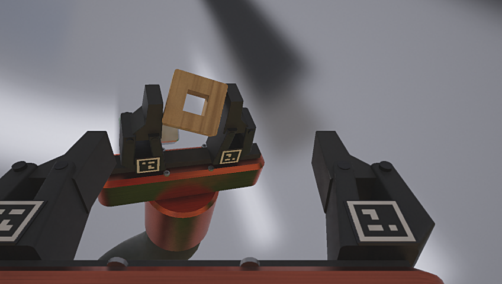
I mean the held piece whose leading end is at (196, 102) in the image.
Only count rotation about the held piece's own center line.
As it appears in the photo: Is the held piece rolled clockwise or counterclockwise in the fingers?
clockwise

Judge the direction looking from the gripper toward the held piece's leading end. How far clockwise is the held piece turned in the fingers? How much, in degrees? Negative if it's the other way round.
-18

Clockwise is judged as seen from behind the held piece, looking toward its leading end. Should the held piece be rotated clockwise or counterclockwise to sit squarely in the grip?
clockwise
